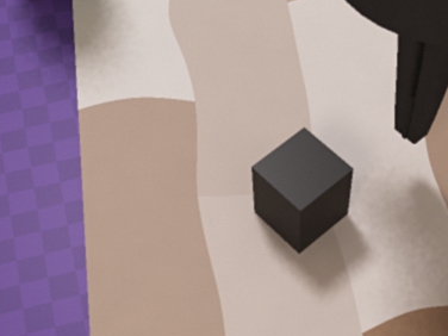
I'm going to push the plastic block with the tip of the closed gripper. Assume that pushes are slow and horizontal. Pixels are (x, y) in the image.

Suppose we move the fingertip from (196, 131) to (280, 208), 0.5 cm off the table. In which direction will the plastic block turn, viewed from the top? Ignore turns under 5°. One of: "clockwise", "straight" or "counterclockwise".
counterclockwise
